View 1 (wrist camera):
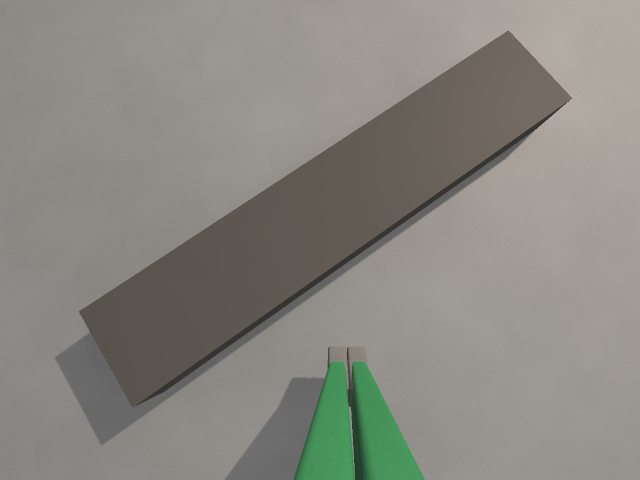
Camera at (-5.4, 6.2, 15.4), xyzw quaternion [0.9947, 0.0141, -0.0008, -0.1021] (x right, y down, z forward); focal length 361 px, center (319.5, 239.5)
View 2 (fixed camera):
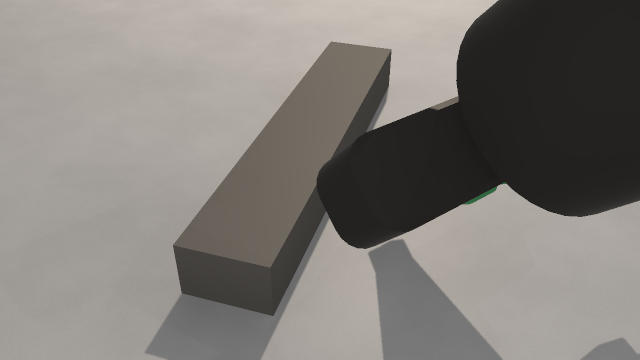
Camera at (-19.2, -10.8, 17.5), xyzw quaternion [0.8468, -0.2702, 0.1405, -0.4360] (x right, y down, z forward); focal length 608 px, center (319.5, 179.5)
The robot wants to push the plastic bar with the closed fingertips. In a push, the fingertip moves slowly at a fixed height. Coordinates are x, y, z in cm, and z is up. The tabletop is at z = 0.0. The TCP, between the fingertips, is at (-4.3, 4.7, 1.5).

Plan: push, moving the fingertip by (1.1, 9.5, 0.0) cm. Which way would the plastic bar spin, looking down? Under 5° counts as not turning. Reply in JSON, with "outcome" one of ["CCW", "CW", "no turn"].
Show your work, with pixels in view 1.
The push goes from (346, 355) to (375, 122).
In view 1, it goes mostly up.
The center of mass is at (339, 207).
The push's line passes right of the center of mass.
Pushing up, right of the center of mass, turns it counterclockwise.
Answer: {"outcome": "CCW"}
